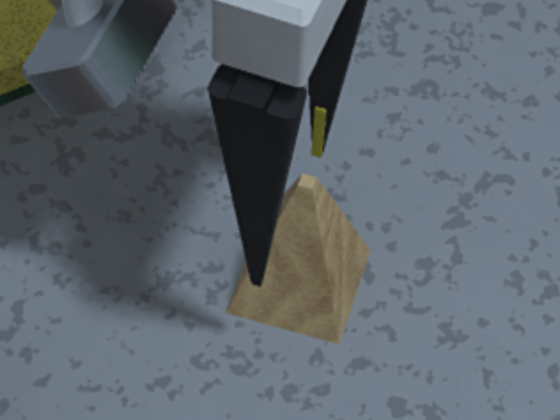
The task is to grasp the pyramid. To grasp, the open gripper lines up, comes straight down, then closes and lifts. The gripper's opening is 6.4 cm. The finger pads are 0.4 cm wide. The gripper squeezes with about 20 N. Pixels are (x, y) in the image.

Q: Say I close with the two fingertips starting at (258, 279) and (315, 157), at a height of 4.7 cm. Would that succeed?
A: Yes.
